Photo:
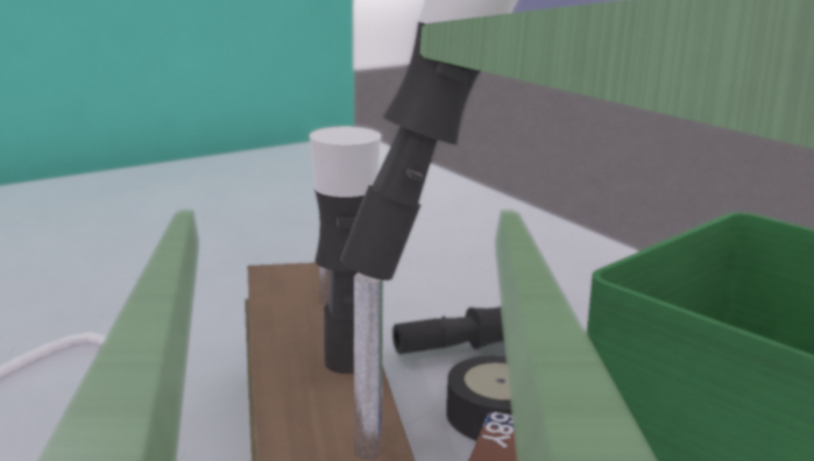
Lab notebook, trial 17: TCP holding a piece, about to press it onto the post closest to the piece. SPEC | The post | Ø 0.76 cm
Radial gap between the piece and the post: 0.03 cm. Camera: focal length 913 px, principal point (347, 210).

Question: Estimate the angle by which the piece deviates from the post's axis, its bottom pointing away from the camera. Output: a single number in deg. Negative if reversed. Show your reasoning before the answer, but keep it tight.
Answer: If it were straight, the piece would be seen about 67° from end-on
It's seen about 77° from end-on
Its top leans 77 - 67 = 10° farther from the camera, so its bottom points closer to the camera
Answer: -10
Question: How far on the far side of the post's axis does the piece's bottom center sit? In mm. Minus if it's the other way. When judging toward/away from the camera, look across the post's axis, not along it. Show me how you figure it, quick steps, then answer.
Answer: Bottom at (366, 269), post at (369, 277)
Gap along the axis ≈ 5.1 mm
Pushed straight on, it lands at (366, 288)
Its miss has a component of 11.2 px closer to the camera
Scale that way ≈ 1.58 px/mm
Offset = 11.2 / 1.58 = 7.1 mm
Answer: -7.1
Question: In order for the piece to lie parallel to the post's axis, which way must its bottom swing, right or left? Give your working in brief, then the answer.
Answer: Bottom at (366, 269)
50 mm back along its center line: (439, 79)
If it were straight, that would be at (368, 69)
The difference has a component of 72.5 px right
At about 4.26 px/mm, that's 72.5 / 4.26 = 17.0 mm
Its top leans asin(17.0 / 50) = 20° that way, so its bottom points left
Answer: Right
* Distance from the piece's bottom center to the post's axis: 7.2 mm
